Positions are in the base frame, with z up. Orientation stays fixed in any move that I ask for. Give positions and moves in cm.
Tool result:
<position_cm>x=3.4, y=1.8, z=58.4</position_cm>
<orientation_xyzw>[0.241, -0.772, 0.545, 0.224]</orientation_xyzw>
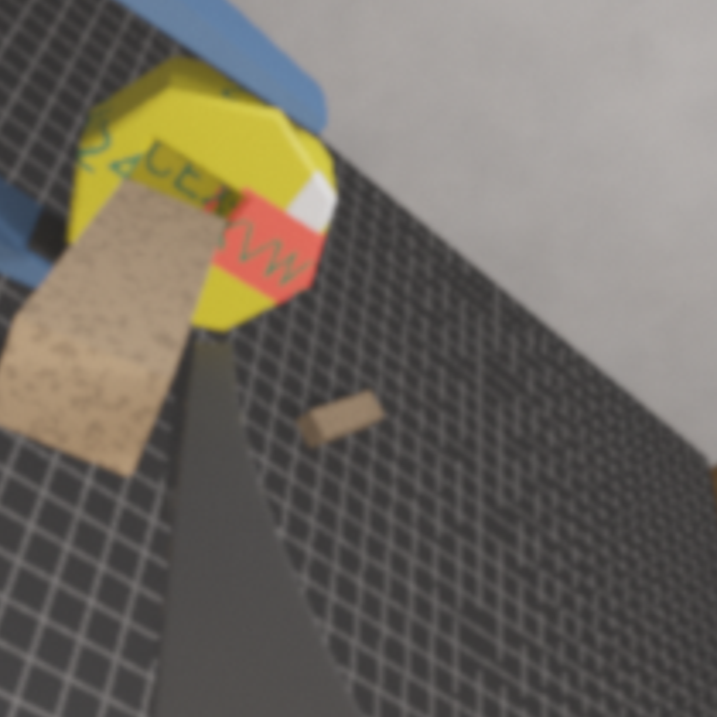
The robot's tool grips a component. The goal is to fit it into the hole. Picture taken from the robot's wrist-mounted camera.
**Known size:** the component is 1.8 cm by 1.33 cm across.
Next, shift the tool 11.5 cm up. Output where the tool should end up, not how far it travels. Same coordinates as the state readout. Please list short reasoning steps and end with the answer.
Now at x=3.4, y=1.8, z=58.4
Move by x=0.0, y=0.0, z=11.5
x: 3.4 + 0.0 = 3.4
y: 1.8 + 0.0 = 1.8
z: 58.4 + 11.5 = 69.9
Answer: x=3.4, y=1.8, z=69.9
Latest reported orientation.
[0.241, -0.772, 0.545, 0.224]
